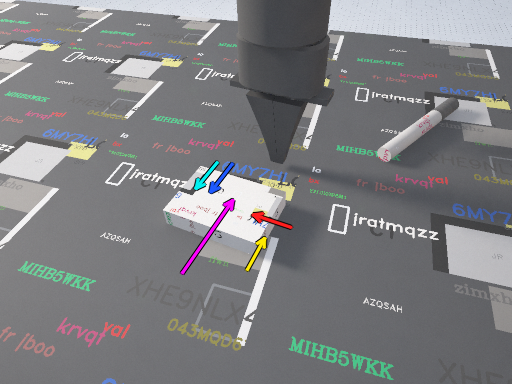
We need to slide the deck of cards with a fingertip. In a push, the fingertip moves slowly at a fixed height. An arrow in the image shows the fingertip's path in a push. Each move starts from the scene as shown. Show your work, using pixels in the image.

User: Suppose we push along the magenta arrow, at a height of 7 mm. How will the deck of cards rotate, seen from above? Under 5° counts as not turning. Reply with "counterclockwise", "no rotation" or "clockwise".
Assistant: Center of mass: (226, 207)
Path: (182, 272) to (232, 200)
The line of the push goes through the center of mass.
That leaves almost no lever to turn it.
Answer: no rotation

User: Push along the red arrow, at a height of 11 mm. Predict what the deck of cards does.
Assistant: Center of mass: (226, 207)
Path: (290, 227) to (253, 214)
The line of the push goes through the center of mass.
That leaves almost no lever to turn it.
Answer: It slides along with almost no turn.
